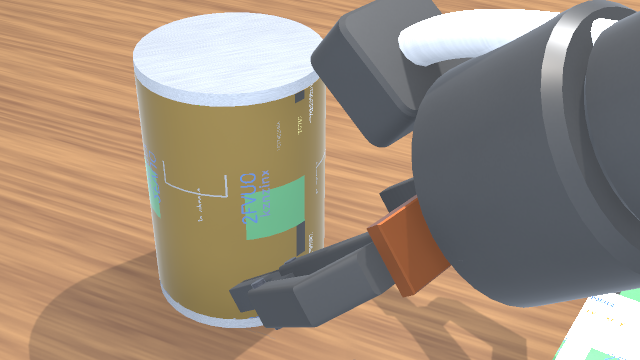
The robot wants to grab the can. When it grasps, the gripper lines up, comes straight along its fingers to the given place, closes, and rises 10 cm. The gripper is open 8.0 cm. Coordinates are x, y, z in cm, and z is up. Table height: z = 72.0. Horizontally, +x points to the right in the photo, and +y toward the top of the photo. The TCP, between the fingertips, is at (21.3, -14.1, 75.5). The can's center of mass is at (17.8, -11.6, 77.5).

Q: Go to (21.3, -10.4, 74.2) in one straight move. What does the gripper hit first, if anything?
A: The can
